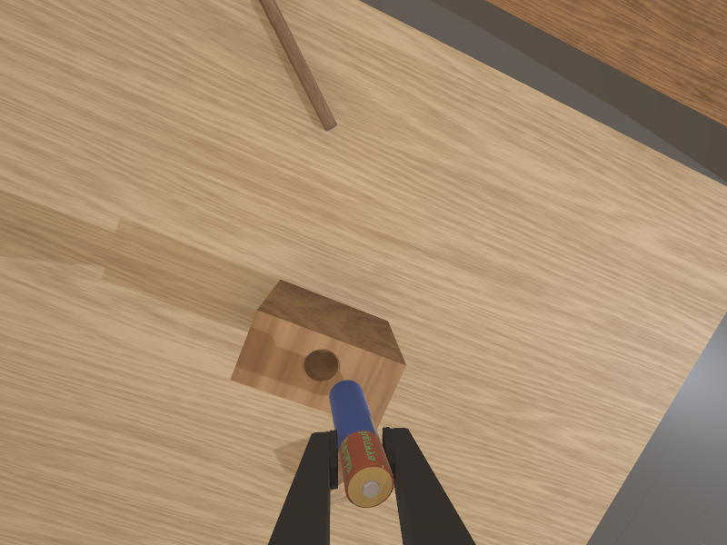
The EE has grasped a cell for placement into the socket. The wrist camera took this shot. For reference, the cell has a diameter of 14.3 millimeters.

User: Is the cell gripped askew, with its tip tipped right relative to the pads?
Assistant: no
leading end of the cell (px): [346, 395]
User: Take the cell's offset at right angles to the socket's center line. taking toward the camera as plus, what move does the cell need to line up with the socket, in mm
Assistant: +9.7 mm
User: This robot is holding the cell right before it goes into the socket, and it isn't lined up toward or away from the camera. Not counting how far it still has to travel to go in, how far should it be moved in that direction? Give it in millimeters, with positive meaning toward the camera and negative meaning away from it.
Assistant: +9.7 mm
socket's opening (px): [321, 366]
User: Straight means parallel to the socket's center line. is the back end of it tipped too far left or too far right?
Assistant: right
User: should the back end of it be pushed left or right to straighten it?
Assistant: left
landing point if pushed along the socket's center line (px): [345, 387]
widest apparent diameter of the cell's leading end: 34 px
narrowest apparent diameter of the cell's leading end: 30 px
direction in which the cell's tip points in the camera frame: [-0.18, -0.19, 0.97]
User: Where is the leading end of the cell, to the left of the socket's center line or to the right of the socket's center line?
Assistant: right
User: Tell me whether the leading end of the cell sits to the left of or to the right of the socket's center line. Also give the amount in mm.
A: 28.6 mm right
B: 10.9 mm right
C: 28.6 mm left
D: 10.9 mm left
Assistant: B
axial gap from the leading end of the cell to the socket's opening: 6.5 mm
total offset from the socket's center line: 14.6 mm
